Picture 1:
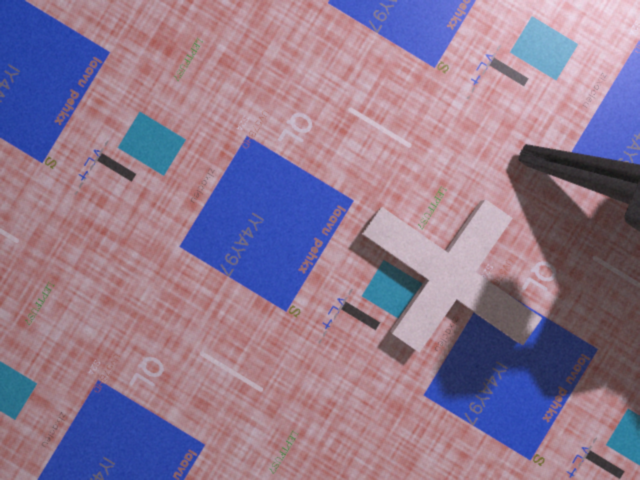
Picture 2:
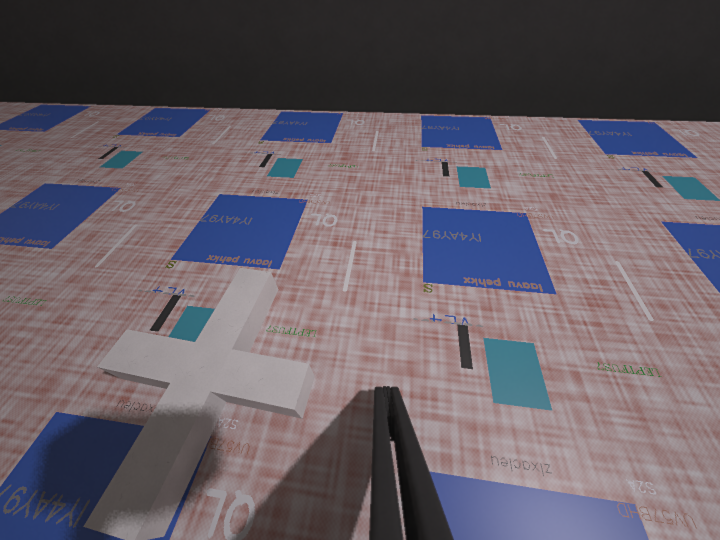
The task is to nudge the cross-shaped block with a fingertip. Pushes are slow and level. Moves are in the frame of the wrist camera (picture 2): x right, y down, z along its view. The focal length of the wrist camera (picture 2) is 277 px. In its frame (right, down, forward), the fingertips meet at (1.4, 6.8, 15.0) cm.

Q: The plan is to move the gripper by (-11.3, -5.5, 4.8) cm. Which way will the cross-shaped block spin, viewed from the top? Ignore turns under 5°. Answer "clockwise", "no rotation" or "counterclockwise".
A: counterclockwise

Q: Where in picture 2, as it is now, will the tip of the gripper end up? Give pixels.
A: (222, 289)

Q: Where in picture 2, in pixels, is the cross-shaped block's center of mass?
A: (210, 371)

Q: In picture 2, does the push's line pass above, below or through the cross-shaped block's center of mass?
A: Above it

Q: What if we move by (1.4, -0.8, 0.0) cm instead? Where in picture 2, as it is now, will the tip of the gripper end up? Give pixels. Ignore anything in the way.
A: (412, 381)

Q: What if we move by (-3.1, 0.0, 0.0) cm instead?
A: (328, 396)

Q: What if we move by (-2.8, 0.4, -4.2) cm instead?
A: (323, 457)
